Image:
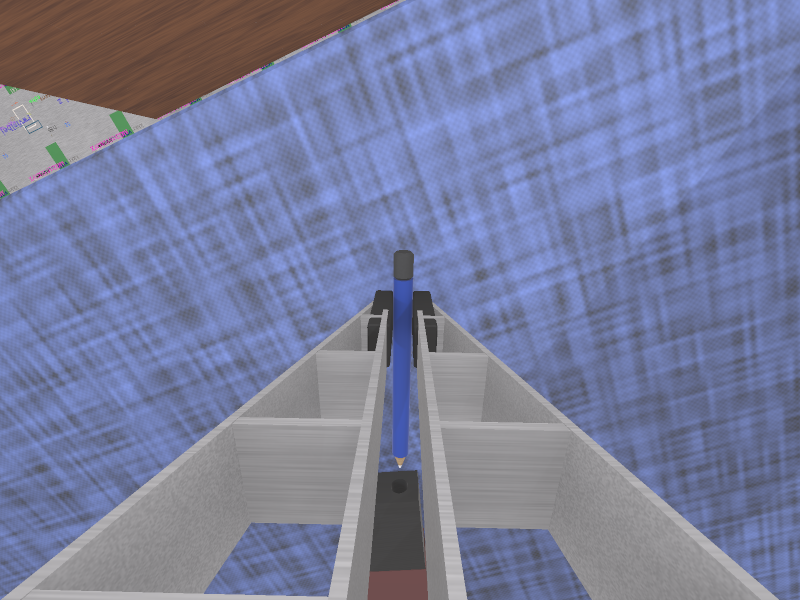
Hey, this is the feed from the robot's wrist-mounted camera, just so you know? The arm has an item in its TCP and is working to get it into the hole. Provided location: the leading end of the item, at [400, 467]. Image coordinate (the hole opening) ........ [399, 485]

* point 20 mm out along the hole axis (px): [395, 455]
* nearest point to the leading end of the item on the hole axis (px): [397, 467]
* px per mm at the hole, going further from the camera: 1.6
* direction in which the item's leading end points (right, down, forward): [-0.01, 0.94, 0.35]
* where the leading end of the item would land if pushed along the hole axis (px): [402, 485]
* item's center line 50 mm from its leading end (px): [401, 381]

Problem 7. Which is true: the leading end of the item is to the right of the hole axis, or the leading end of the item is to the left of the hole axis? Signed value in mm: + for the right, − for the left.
1.4

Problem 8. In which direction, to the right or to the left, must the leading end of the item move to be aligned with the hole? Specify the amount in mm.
left, 1.4 mm
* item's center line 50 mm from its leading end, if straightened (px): [390, 381]

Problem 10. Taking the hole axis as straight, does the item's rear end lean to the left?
no

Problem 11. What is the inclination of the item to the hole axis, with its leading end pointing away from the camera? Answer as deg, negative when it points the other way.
1.3

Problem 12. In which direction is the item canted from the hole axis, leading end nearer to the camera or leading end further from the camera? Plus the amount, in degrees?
further, 1.3°
